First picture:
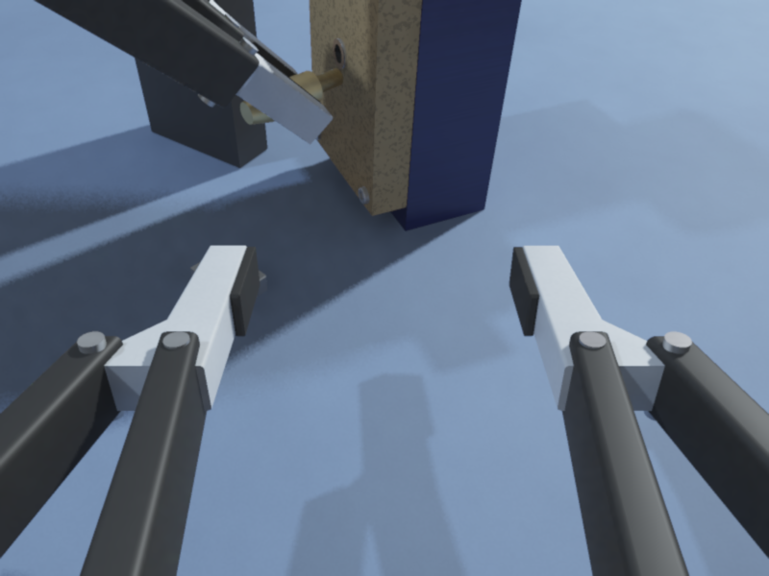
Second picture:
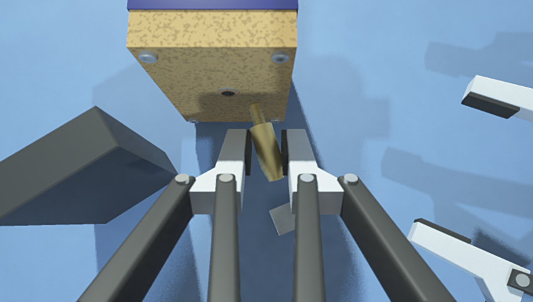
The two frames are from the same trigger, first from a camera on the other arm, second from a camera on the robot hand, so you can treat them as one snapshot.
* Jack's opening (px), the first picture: [338, 53]
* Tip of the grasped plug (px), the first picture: [339, 75]
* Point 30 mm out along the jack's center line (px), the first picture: [250, 68]
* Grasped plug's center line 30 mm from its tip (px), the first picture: [262, 107]
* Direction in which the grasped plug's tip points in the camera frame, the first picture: [0.74, -0.47, 0.48]
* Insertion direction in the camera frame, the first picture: [0.90, -0.27, 0.33]
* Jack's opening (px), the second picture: [228, 93]
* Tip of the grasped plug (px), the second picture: [253, 103]
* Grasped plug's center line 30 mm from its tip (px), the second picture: [272, 167]
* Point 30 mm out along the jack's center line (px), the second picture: [226, 159]
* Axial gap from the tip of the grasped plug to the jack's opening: 4.3 mm
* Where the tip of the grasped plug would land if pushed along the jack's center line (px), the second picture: [253, 94]
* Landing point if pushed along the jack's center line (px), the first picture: [351, 73]
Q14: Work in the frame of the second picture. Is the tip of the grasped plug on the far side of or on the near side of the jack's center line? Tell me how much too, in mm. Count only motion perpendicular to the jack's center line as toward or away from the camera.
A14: Far side, 0.9 mm
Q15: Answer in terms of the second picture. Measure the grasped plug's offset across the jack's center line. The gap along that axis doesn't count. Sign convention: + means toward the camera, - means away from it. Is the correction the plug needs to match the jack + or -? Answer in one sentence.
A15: The correction is +.
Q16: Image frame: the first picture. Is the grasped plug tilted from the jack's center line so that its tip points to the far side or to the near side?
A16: Far side
